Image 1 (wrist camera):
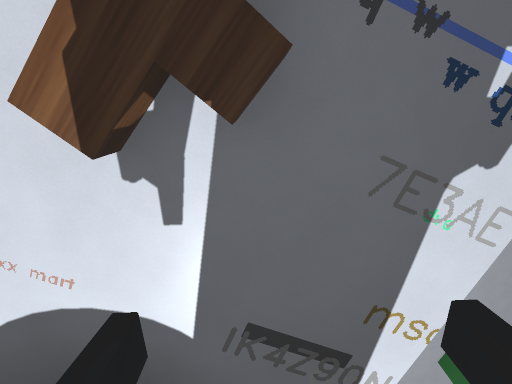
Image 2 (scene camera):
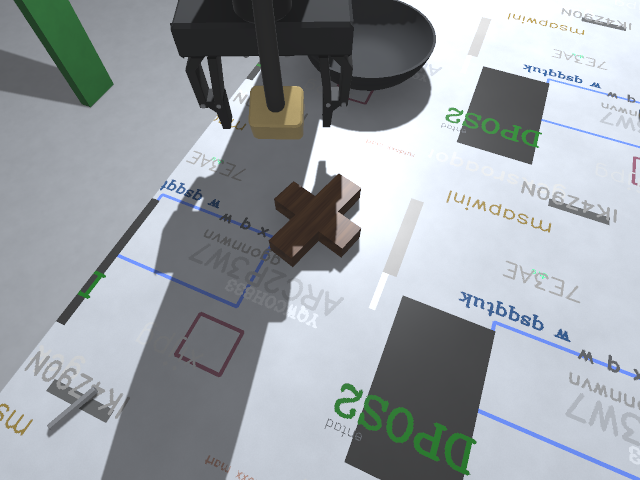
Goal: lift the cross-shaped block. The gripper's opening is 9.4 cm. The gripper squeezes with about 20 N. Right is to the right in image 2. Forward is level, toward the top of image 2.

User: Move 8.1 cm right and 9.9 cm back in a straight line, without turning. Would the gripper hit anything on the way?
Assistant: No
